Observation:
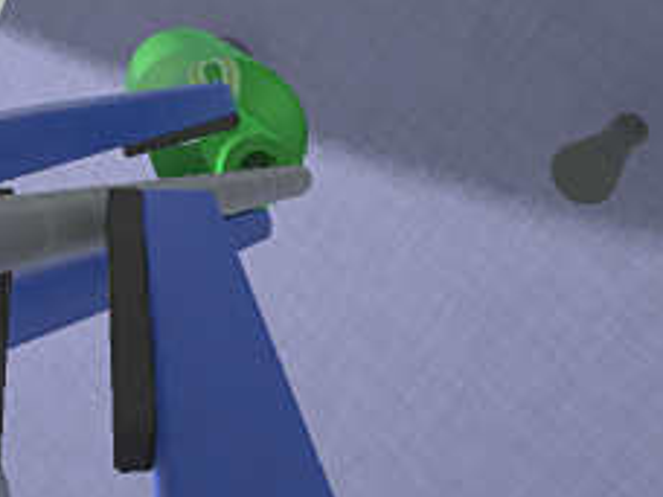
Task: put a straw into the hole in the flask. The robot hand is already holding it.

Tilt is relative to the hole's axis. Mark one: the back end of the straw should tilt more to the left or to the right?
right

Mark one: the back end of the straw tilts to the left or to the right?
left

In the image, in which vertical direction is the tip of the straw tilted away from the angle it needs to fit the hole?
Down

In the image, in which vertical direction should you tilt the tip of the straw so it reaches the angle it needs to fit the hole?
Up

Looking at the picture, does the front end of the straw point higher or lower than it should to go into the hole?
lower

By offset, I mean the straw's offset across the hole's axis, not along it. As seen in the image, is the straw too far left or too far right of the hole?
Too far right

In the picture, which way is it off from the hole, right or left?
right

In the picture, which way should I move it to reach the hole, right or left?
left
